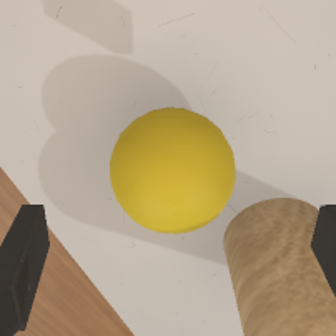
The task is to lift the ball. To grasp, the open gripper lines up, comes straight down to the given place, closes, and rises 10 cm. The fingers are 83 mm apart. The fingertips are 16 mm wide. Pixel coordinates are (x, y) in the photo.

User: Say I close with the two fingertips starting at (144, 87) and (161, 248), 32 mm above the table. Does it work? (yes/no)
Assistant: yes
